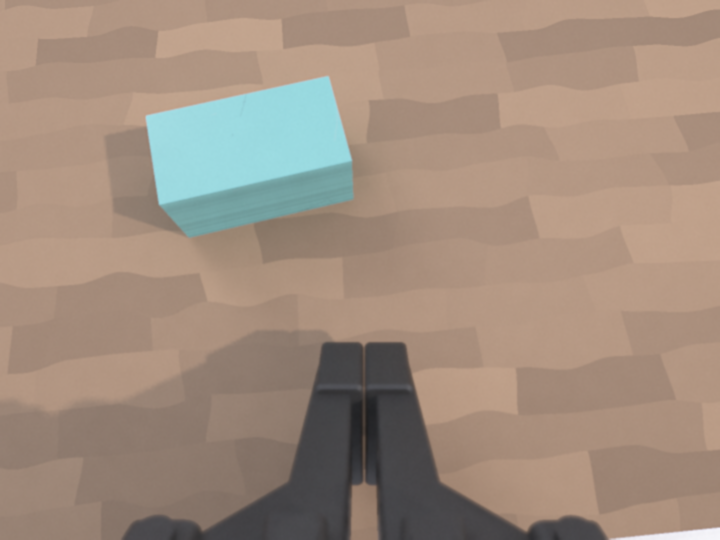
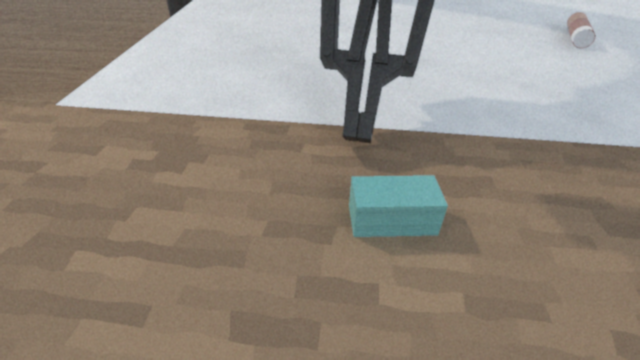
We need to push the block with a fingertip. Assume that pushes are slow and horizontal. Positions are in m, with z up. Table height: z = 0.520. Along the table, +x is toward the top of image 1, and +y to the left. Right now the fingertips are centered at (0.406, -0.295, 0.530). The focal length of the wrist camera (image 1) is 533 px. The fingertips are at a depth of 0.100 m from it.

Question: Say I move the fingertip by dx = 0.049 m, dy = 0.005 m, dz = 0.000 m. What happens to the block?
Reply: It slides, and turns counterclockwise by about 35° (seen from above).

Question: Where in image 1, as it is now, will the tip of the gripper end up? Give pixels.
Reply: (340, 156)

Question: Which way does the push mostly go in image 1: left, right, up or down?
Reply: up

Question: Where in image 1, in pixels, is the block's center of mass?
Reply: (255, 160)
